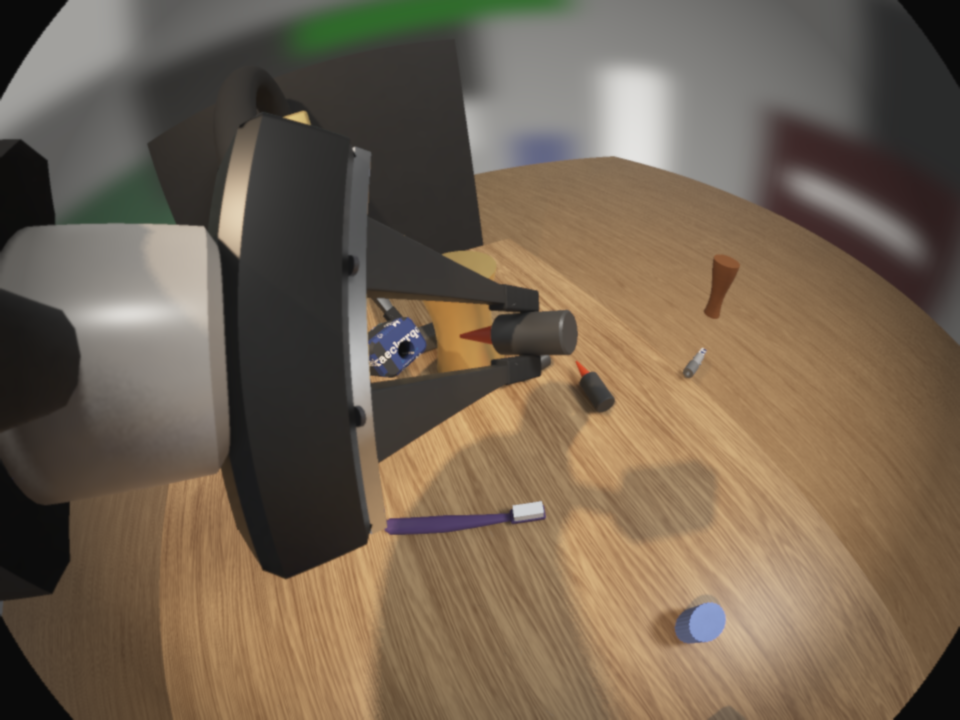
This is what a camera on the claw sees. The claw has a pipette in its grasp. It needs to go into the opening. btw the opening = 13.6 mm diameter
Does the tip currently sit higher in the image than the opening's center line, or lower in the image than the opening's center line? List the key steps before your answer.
Tip at (460, 336), opening at (406, 349)
Gap along the axis ≈ 66.6 mm
Pushed straight in, it lands at (405, 342)
Its miss has a component of 7.5 px up in the image
Scale that way ≈ 1.44 px/mm
Offset = 7.5 / 1.44 = 5.2 mm
So: Higher
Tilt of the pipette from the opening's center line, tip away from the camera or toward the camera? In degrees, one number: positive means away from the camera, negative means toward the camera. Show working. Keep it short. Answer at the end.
If it were straight, the pipette would be seen about 35° from end-on
It's seen about 49° from end-on
Its rear end leans 49 - 35 = 14° away from the camera, so its tip points toward the camera
So: -14
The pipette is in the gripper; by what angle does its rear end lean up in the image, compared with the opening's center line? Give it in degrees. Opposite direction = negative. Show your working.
Tip at (460, 336)
50 mm back along its center line: (546, 333)
If it were straight, that would be at (530, 328)
The difference has a component of 5.4 px down in the image
At about 2.32 px/mm, that's 5.4 / 2.32 = 2.3 mm
Its rear end leans asin(2.3 / 50) = 3° that way, so its tip points up in the image
So: -3
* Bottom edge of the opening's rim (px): (407, 359)
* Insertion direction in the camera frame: [-0.63, 0.01, 0.78]
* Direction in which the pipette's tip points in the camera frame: [-0.80, -0.01, 0.60]
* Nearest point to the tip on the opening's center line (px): (461, 346)
